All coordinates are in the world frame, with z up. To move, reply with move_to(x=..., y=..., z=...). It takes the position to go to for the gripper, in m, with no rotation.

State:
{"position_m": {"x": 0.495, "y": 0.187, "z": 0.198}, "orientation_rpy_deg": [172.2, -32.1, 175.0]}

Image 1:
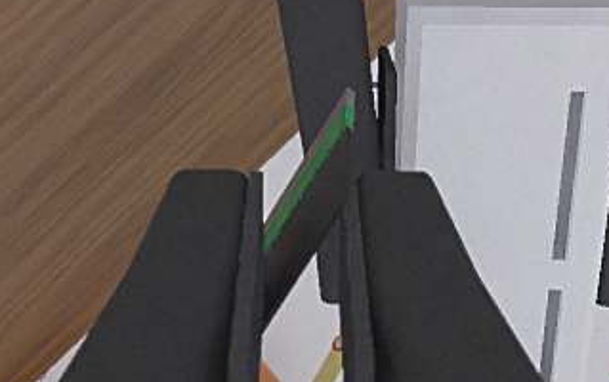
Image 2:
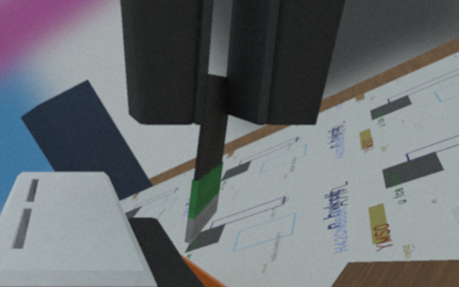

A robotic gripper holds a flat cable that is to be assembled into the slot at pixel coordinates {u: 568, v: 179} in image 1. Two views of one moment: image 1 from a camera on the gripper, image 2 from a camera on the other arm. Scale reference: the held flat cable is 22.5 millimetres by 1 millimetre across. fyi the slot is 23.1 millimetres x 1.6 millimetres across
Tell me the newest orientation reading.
[172.2, -32.1, 175.0]

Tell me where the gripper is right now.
{"x": 0.495, "y": 0.187, "z": 0.198}
